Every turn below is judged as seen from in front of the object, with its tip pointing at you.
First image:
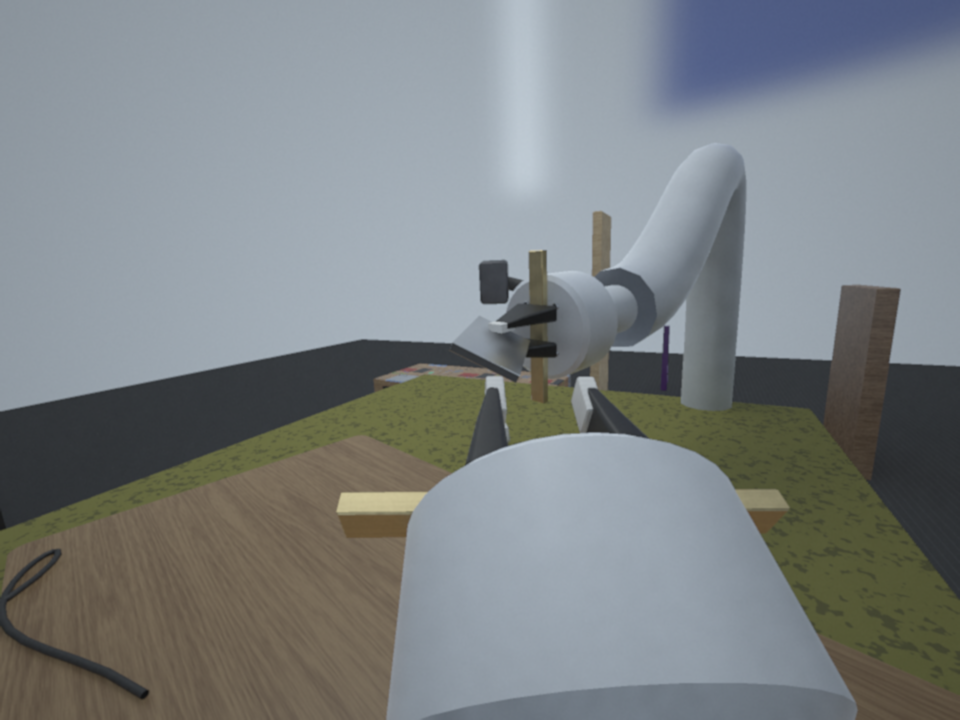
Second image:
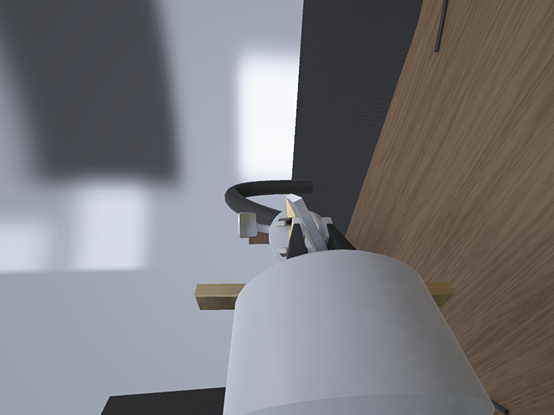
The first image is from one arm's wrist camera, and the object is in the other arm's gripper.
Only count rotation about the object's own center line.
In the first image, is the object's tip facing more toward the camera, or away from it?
toward

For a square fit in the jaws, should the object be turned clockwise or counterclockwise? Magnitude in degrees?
28 degrees counterclockwise
